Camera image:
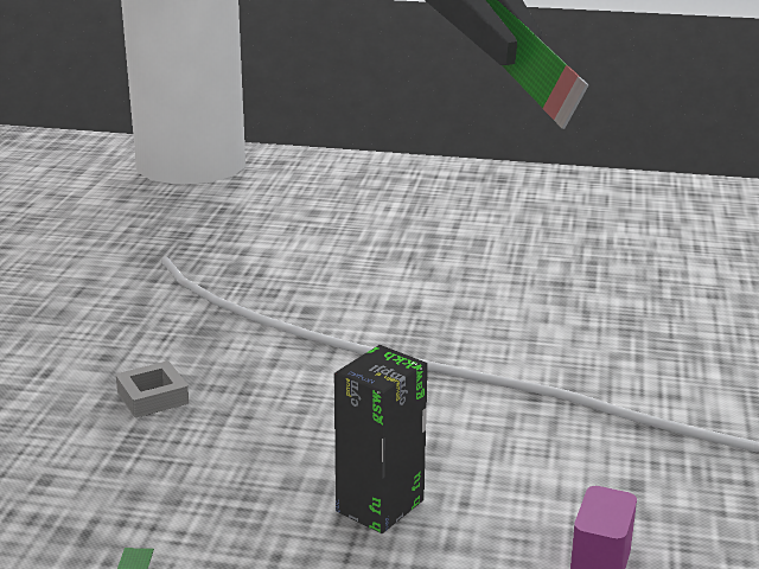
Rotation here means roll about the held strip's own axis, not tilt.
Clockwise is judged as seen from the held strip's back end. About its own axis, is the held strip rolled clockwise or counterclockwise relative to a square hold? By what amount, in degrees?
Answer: 26° counterclockwise

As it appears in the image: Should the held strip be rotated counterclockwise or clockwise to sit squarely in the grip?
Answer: Counterclockwise
